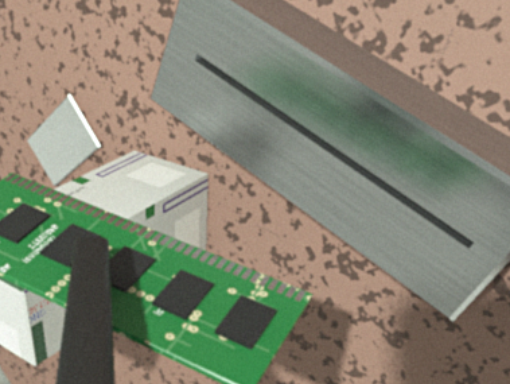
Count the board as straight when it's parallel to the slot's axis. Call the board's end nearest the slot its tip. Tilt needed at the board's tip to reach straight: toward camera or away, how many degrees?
Toward, 5°
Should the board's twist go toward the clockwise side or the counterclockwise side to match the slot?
clockwise
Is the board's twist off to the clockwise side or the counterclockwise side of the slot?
counterclockwise
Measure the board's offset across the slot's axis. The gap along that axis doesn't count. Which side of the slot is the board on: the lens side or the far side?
the far side
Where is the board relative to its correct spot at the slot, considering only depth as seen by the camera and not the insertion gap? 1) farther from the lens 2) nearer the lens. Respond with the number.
1
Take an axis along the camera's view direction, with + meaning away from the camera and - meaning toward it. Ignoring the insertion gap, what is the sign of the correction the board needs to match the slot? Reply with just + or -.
-
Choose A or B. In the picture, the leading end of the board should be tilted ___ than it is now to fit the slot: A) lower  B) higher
A
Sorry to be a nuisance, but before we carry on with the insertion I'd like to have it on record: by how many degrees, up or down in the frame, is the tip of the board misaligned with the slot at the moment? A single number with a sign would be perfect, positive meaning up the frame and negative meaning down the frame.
+10°
